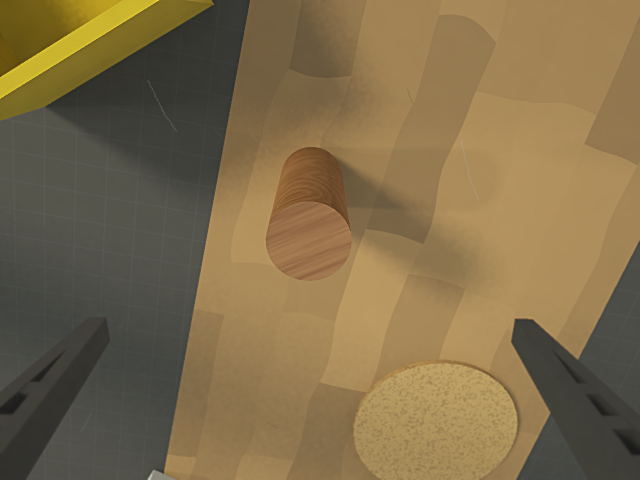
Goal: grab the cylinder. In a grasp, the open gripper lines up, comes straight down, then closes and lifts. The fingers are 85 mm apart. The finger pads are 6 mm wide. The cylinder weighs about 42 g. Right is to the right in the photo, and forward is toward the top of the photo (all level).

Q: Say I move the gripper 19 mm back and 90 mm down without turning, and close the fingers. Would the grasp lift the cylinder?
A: Yes.

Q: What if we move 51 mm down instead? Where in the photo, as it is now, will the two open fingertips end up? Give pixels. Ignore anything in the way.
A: (170, 238) and (455, 239)

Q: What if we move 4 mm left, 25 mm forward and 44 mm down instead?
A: (138, 160) and (453, 162)

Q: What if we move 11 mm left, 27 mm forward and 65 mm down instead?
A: (135, 136) and (417, 138)

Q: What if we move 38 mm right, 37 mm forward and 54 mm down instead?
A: (294, 110) and (601, 111)

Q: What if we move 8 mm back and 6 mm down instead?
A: (123, 347) and (499, 349)

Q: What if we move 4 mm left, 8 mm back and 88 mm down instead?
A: (187, 220) and (418, 221)

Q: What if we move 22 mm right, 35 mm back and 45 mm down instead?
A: (248, 346) and (519, 347)

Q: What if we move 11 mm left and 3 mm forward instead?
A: (52, 318) and (461, 320)
